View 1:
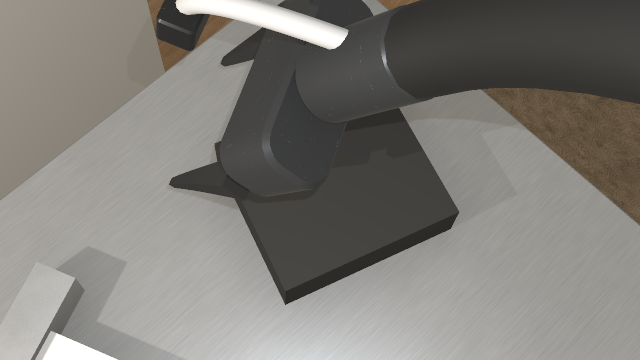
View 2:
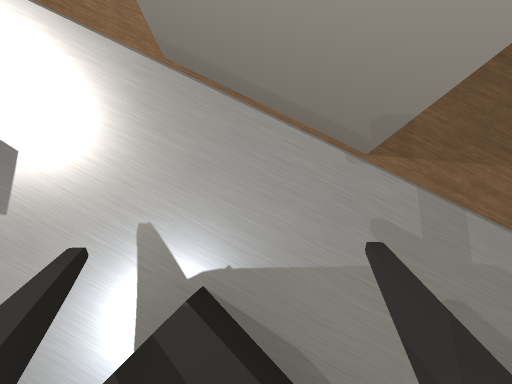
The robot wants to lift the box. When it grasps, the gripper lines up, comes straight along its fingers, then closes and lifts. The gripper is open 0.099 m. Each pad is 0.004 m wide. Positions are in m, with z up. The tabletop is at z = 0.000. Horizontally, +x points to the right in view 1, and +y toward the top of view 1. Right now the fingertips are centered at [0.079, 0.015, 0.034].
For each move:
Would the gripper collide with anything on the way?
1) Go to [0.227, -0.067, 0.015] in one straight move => Yes.
